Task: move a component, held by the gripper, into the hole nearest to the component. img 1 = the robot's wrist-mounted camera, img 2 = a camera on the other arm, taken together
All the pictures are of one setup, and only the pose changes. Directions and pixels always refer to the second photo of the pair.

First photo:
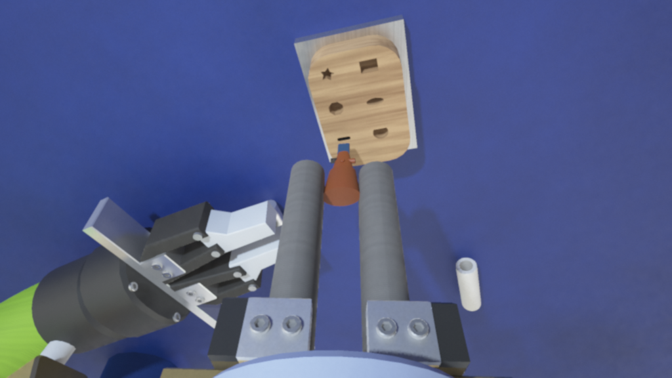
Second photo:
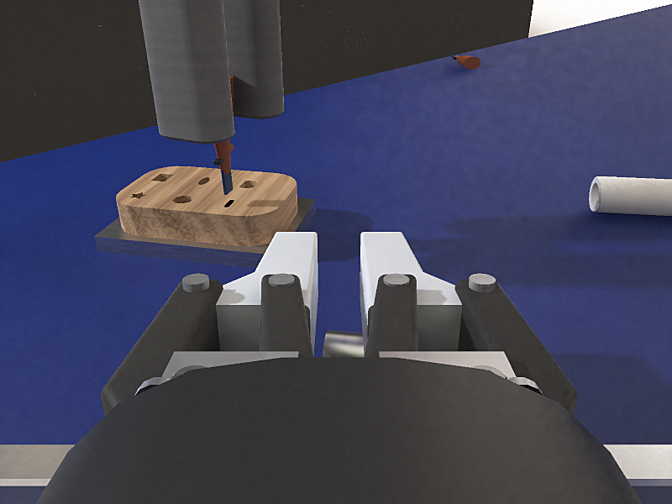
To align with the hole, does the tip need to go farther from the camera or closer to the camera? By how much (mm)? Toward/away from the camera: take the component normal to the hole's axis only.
0.1 mm farther
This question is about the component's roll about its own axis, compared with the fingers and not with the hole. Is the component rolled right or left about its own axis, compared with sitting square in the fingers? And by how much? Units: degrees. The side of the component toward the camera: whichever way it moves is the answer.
9° right
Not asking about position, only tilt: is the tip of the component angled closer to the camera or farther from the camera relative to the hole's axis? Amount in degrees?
0°
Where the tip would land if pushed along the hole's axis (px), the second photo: (229, 203)
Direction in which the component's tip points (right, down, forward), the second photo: [0.02, 0.87, 0.49]

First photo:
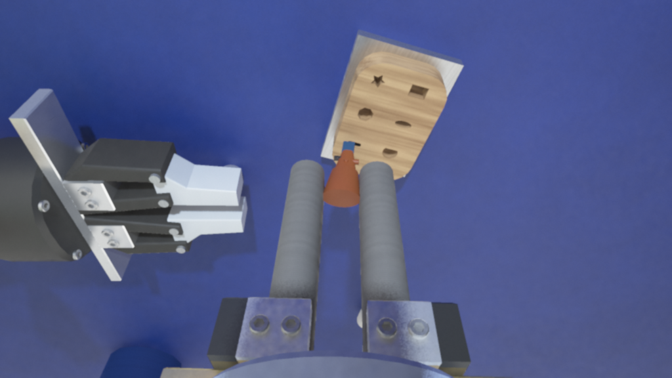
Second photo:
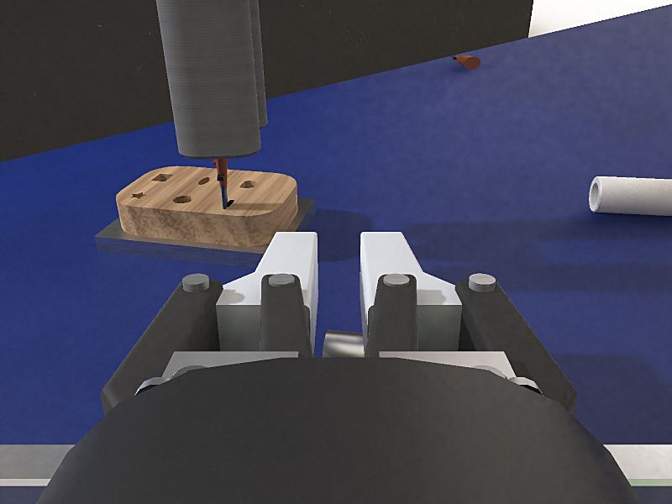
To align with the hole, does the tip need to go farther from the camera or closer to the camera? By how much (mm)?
2.2 mm farther
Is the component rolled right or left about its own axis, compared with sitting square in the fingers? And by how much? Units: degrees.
0°
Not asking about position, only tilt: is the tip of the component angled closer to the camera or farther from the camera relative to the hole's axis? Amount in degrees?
3° farther
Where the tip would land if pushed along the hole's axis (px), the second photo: (225, 206)
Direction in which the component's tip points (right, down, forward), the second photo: [-0.03, 0.85, 0.53]

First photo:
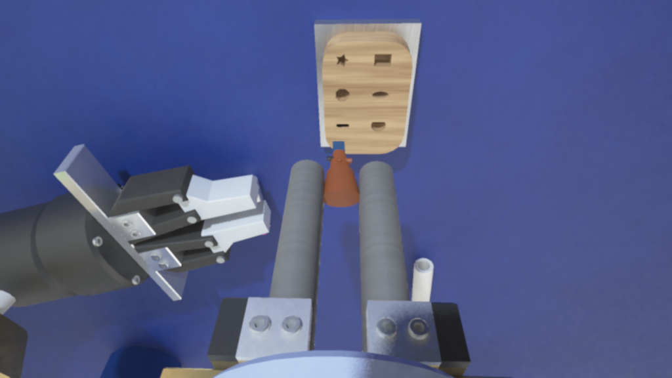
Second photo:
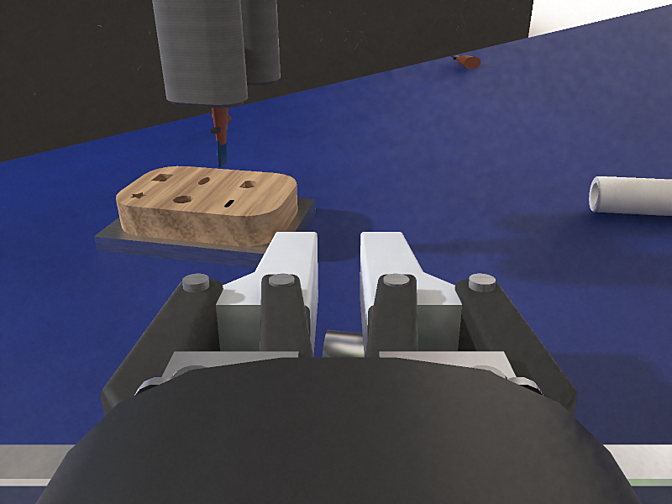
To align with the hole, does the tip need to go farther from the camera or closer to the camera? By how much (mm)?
1.5 mm farther
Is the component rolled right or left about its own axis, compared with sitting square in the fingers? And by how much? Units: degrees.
0°
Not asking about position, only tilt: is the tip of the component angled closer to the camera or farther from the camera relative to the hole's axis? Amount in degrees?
2° closer
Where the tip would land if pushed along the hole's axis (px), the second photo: (226, 205)
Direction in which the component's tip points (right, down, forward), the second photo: [-0.05, 0.89, 0.44]
